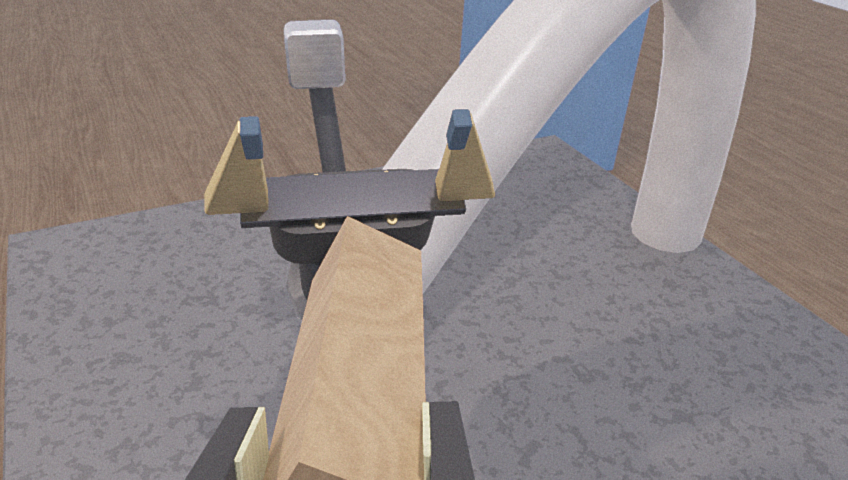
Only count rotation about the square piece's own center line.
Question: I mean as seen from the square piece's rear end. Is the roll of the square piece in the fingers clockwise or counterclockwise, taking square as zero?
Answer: Clockwise
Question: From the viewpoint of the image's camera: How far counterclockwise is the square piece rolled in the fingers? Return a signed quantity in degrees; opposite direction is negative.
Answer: -30
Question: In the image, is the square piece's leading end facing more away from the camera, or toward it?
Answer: Away
